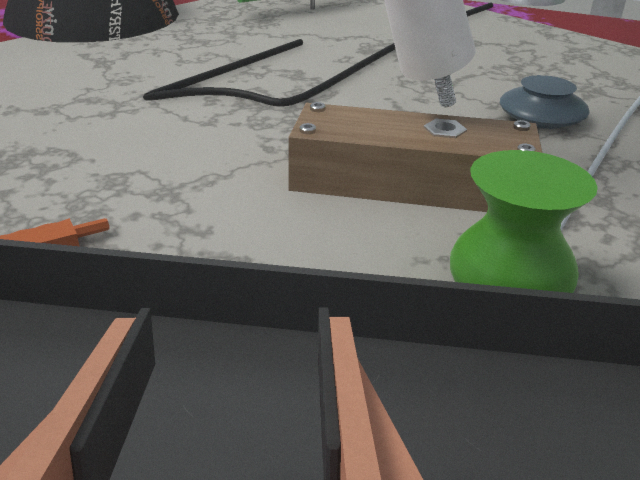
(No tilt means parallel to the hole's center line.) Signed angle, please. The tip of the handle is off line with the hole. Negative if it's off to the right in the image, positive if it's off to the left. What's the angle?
-18°
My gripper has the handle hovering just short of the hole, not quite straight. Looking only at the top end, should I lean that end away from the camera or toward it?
Away from the camera.
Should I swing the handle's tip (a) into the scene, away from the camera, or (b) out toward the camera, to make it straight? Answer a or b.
b
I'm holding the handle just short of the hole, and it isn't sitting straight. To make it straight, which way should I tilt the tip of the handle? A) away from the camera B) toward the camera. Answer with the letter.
B
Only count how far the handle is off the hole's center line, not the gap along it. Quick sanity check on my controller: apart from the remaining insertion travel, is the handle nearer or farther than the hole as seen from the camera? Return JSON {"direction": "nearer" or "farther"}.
{"direction": "farther"}
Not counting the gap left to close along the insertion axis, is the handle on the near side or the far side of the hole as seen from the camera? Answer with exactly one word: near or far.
far
